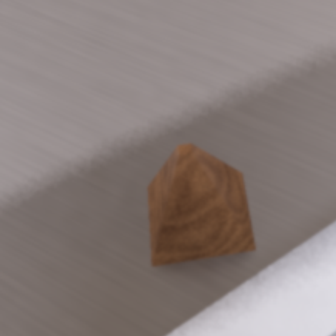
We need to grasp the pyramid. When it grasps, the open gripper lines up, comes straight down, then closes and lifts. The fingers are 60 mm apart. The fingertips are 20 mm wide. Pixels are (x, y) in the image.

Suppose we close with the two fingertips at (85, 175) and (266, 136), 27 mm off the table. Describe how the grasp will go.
It's held firmly, and lifts cleanly.
